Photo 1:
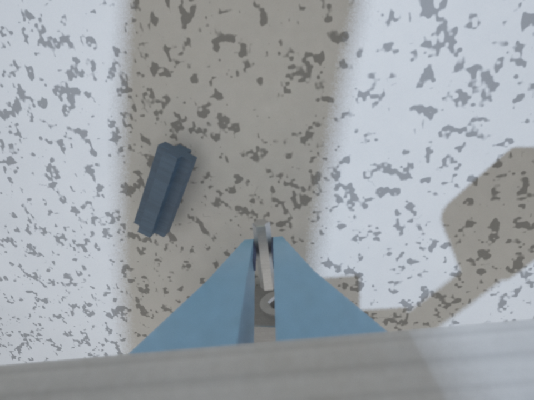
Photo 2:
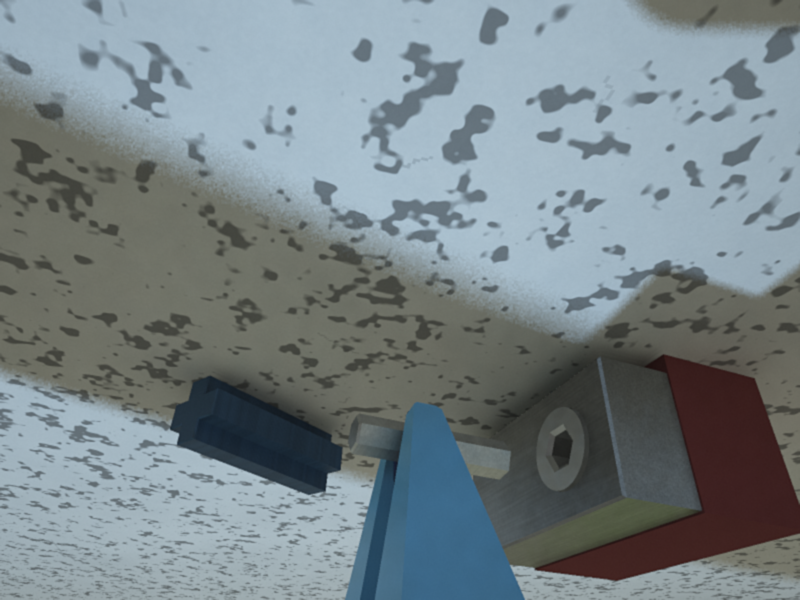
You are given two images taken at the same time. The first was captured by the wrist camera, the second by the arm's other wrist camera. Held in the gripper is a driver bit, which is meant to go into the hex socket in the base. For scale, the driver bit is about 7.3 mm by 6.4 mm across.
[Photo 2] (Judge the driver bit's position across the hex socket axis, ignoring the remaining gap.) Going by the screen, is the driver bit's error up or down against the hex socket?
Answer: The error is down on the screen.
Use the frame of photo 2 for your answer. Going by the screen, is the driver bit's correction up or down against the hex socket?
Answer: The correction is up on the screen.
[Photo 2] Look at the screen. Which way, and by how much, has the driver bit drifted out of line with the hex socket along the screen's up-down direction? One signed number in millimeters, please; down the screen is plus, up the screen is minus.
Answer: +4.5 mm
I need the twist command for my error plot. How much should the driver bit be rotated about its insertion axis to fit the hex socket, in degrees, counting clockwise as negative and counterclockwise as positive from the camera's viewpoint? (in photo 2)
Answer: -9°
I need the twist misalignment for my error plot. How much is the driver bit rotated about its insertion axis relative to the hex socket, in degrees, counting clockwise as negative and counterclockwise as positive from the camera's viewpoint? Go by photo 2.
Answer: 9°
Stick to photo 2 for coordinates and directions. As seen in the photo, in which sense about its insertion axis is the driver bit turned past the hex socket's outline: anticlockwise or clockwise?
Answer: anticlockwise
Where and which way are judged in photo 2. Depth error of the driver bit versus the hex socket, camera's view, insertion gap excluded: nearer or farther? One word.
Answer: farther
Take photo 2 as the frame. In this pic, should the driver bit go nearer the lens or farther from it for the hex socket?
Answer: Nearer
